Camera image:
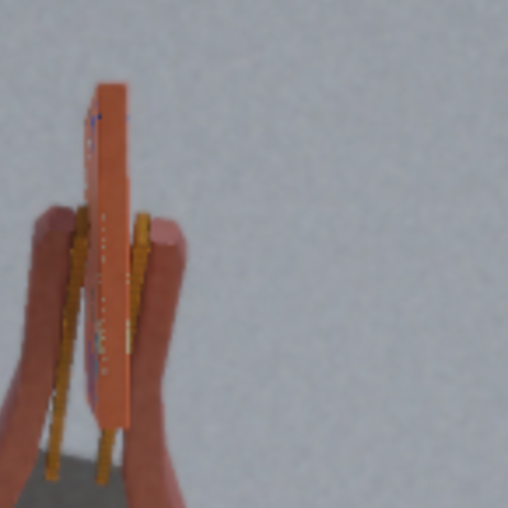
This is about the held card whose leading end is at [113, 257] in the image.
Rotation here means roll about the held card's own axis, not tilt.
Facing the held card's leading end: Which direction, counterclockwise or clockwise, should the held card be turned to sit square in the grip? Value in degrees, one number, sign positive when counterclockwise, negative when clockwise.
-6.1
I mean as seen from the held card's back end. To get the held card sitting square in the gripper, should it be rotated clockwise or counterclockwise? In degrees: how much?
6.1° counterclockwise
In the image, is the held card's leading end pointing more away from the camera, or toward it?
Toward
